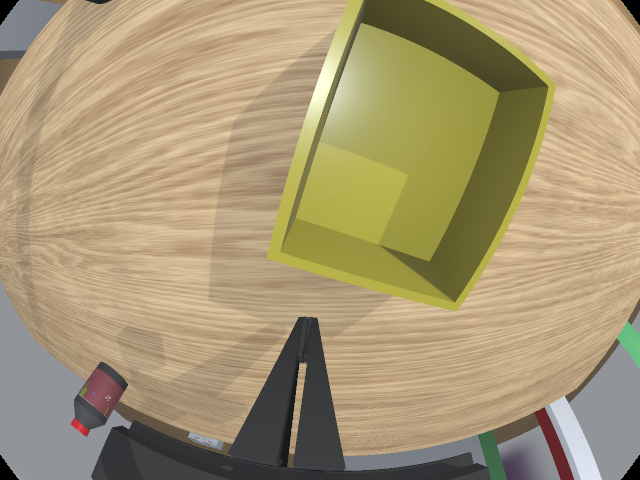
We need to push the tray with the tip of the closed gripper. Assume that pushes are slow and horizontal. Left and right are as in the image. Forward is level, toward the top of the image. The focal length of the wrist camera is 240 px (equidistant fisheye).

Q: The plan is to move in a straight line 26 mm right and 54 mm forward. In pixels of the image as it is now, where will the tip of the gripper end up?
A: (368, 226)

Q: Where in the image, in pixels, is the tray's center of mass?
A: (414, 147)

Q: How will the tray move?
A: It slides along with almost no turn.

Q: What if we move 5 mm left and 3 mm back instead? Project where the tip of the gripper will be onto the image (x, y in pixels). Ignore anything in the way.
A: (299, 325)

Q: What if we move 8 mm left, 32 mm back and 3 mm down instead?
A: (298, 353)

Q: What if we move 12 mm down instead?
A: (310, 306)
